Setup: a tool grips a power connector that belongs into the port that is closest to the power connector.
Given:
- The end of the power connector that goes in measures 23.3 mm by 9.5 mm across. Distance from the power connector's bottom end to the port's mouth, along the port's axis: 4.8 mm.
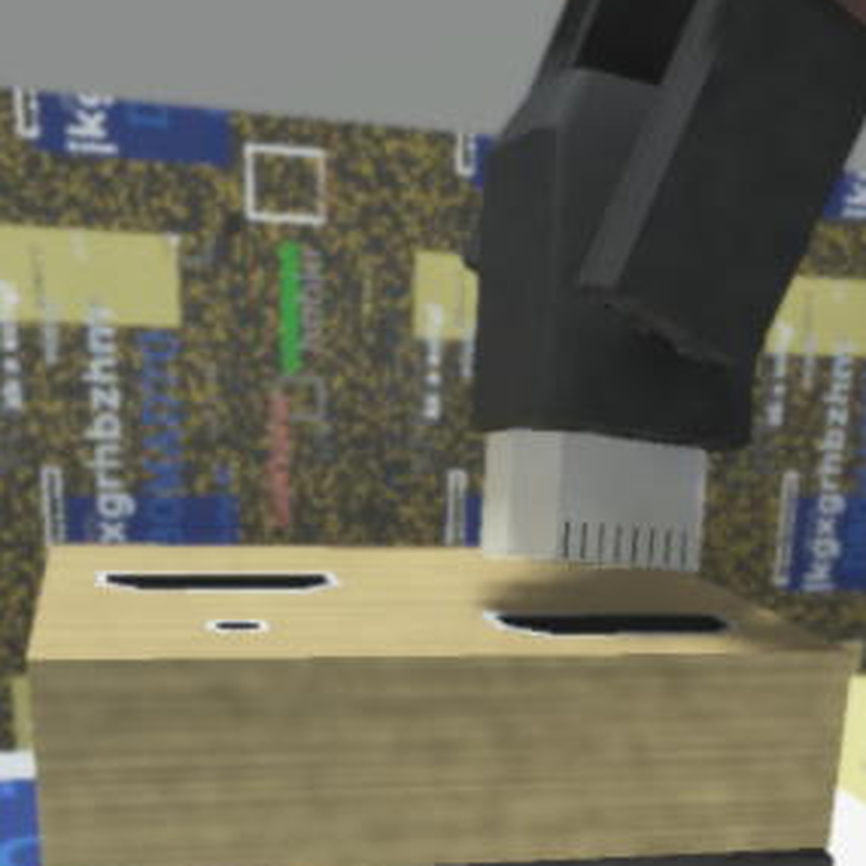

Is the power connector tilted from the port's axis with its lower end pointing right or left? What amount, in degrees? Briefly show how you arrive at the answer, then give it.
Lower end at (600, 566)
30 mm back along its center line: (622, 261)
If it were straight, that would be at (619, 255)
The difference has a component of 3.4 px right
At about 10.1 px/mm, that's 3.4 / 10.1 = 0.3 mm
Its top leans asin(0.3 / 30) = 1° that way, so its lower end points left
Answer: 1° left
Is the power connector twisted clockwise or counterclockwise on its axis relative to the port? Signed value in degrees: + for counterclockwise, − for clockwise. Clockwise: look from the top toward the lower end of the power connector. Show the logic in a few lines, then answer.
Across its lower end, its midline runs from (501, 558) to (693, 573)
Matched to the port, that would run from (492, 558) to (704, 573)
So it's rolled about 13° counterclockwise
Answer: +13
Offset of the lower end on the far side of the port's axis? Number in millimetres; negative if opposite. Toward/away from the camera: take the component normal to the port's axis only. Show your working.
Lower end at (600, 566), port at (617, 624)
Gap along the axis ≈ 4.8 mm
Pushed straight in, it lands at (597, 611)
Its miss has a component of 11.7 px away from the camera
Scale that way ≈ 1.8 px/mm
Offset = 11.7 / 1.8 = 6.5 mm
Answer: +6.5
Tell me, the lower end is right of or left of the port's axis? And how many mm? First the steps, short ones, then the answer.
Lower end at (600, 566), port at (617, 624)
Gap along the axis ≈ 4.8 mm
Pushed straight in, it lands at (597, 611)
Its miss has a component of 20.5 px left
Scale that way ≈ 9.66 px/mm
Offset = 20.5 / 9.66 = 2.1 mm
Answer: 2.1 mm left
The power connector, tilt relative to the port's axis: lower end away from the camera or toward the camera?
Toward
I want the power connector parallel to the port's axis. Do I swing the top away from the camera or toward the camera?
Toward
